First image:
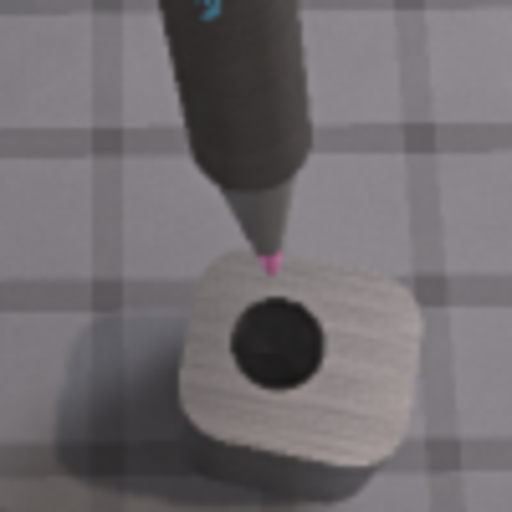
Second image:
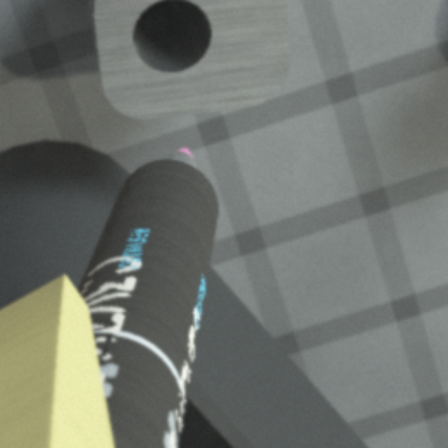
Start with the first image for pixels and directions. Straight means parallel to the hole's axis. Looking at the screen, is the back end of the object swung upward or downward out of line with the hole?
upward

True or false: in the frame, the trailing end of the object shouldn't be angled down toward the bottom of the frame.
False

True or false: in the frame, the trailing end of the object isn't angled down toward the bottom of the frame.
True

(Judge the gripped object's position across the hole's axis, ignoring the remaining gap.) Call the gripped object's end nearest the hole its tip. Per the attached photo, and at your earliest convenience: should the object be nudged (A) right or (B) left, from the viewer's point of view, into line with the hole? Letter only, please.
A

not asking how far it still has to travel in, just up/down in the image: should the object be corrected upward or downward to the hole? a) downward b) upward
b

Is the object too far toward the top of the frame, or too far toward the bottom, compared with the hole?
Too far toward the bottom

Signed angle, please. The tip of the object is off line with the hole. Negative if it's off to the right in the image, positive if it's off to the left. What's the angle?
-7°

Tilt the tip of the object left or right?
Left
